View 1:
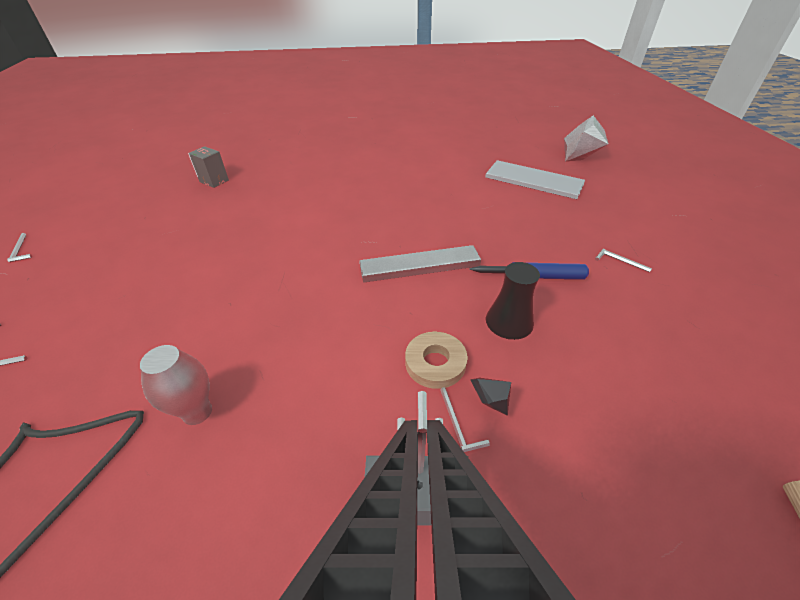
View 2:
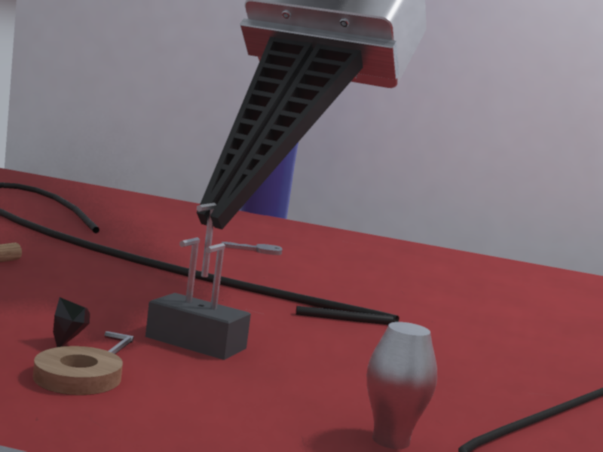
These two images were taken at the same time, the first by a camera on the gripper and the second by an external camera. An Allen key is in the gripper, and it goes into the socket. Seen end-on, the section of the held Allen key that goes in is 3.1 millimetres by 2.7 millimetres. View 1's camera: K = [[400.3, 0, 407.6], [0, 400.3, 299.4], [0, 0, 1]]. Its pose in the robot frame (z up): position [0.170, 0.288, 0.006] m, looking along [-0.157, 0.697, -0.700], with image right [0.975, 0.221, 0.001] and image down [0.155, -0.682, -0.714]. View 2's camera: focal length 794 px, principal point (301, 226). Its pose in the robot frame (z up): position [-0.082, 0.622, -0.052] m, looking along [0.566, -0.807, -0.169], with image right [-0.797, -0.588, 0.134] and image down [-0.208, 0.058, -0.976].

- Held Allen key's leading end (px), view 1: (419, 470)
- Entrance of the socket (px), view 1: (418, 484)
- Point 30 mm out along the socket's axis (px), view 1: (420, 450)
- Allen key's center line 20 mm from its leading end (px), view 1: (421, 445)
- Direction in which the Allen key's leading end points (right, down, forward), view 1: [-0.01, 0.71, 0.70]
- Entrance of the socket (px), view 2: (201, 305)
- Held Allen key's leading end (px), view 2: (204, 276)
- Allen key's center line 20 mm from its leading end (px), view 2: (209, 235)
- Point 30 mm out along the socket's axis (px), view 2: (208, 243)
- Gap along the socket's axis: 14 mm
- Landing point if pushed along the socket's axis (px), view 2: (201, 305)
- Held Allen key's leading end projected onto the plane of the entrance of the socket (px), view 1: (418, 484)
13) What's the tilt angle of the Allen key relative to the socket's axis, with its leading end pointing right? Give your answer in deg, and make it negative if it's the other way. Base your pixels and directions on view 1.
0
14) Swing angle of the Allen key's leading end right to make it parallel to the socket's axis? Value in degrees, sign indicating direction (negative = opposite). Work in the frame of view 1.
0
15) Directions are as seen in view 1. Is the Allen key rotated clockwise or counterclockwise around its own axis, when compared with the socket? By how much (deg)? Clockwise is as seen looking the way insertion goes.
Can't tell exactly from this view: probably between 10 degrees clockwise and 20 degrees counterclockwise. A closer look or another angle would help.
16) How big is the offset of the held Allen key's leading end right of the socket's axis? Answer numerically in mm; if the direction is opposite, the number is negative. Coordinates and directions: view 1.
0
